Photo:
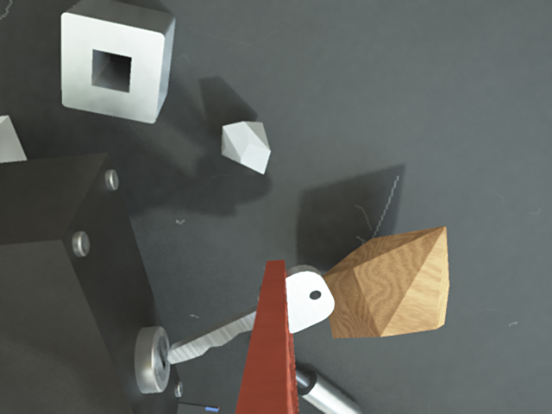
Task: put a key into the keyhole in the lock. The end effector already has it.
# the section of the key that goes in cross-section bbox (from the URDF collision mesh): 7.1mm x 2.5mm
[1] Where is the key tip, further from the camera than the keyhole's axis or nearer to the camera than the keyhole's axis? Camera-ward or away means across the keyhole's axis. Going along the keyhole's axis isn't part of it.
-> Further

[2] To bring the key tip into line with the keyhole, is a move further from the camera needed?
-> No

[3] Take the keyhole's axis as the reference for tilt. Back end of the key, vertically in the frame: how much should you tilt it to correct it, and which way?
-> 19°, down

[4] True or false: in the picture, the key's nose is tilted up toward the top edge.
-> False

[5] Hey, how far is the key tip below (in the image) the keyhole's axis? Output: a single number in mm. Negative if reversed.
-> 0.3

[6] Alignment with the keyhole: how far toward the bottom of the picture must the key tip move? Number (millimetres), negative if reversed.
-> -0.3

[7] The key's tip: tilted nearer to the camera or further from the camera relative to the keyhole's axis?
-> Further

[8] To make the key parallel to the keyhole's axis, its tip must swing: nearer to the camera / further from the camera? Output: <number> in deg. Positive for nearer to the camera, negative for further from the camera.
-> 9

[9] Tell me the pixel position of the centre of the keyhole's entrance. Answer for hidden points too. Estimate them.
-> [162, 358]

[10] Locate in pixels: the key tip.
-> [169, 358]

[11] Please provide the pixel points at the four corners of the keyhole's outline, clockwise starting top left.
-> [160, 346], [165, 362], [164, 370], [158, 353]

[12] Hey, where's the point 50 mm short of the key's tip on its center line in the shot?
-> [319, 288]

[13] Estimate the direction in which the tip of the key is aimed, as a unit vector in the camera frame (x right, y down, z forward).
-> [-0.90, 0.44, 0.09]

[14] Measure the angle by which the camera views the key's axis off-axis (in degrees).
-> 68 deg

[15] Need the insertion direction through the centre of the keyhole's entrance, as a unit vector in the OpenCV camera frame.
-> [-1.00, 0.09, 0.04]

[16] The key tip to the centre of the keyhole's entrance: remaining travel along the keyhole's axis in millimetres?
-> 1.5 mm

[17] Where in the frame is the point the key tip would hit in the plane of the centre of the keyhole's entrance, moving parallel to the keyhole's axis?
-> [164, 359]

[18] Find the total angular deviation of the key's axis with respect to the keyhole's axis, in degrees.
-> 21 deg
